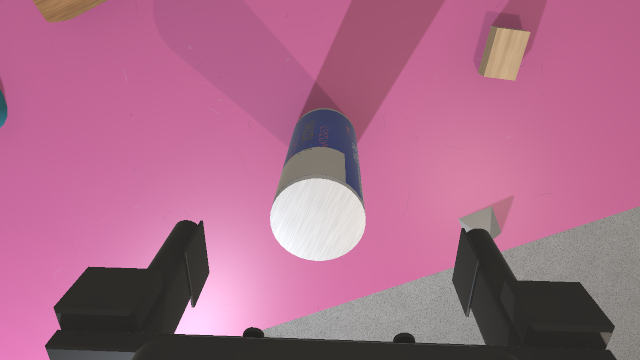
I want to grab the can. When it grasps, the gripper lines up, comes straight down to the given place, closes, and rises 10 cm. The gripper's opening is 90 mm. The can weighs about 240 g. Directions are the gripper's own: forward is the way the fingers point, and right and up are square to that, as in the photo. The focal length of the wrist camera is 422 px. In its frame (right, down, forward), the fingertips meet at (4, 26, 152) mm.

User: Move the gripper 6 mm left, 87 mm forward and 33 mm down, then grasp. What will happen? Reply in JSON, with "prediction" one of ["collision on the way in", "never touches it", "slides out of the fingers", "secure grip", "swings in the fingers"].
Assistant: {"prediction": "secure grip"}
